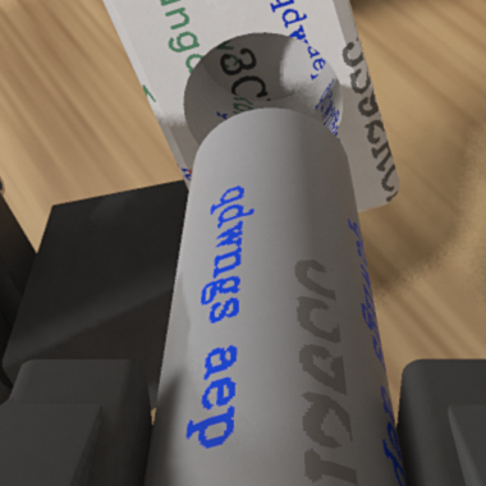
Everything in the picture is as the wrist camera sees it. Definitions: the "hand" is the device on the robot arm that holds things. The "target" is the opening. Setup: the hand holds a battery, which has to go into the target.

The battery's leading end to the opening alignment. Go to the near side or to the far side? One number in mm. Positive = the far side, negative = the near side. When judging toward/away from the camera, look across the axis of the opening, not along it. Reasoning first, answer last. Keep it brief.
Tip at (271, 175), opening at (263, 106)
Gap along the axis ≈ 13.1 mm
Pushed straight in, it lands at (270, 127)
Its miss has a component of 20.9 px to the far side
Scale that way ≈ 5.94 px/mm
Offset = 20.9 / 5.94 = 3.5 mm
=> -3.5
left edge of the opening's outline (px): (183, 106)
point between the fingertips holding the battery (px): (274, 439)
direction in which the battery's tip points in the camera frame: [0.02, -0.49, 0.87]
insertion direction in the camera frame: [0.02, -0.49, 0.87]
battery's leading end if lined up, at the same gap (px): (262, 153)
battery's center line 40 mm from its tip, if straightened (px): (273, 424)
